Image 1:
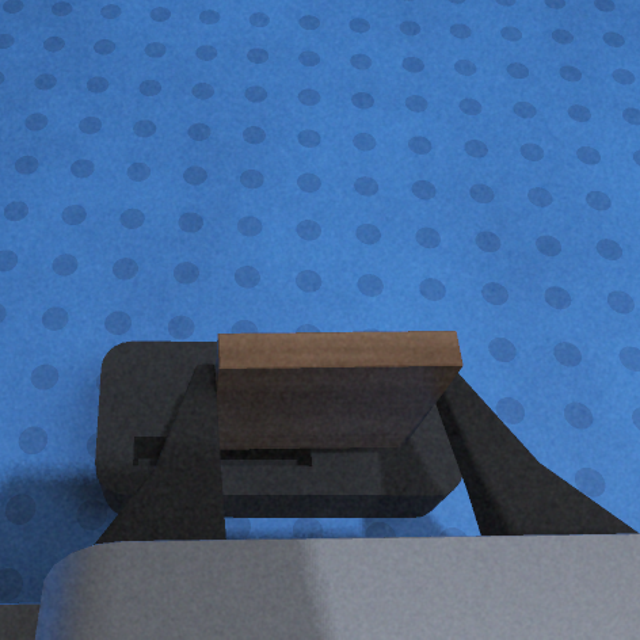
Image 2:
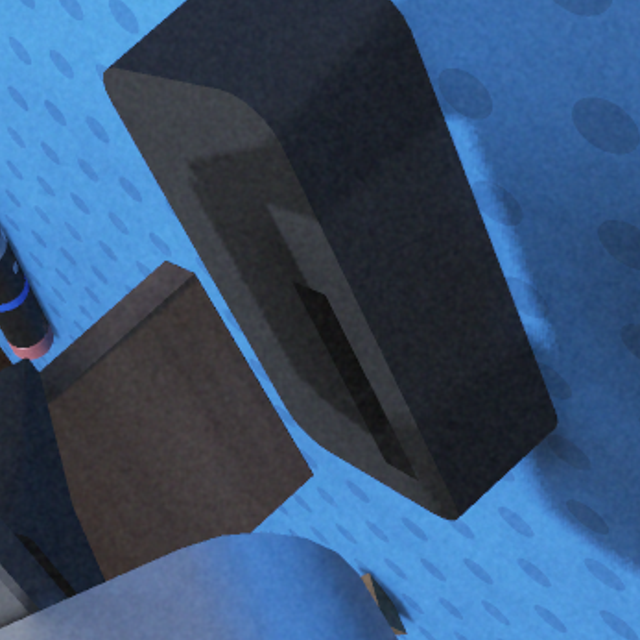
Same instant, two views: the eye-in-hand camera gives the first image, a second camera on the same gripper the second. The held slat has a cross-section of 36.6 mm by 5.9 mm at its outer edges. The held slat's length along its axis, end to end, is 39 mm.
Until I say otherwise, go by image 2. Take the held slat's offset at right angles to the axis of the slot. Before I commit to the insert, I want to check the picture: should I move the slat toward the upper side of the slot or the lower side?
Move it toward the lower side in the picture.
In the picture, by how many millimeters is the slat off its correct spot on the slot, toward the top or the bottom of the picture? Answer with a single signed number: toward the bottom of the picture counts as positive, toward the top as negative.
-11 mm
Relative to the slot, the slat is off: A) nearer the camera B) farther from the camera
A
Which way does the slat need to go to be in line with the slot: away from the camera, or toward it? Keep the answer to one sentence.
It needs to go away from the camera.
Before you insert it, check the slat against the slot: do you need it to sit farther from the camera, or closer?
Farther
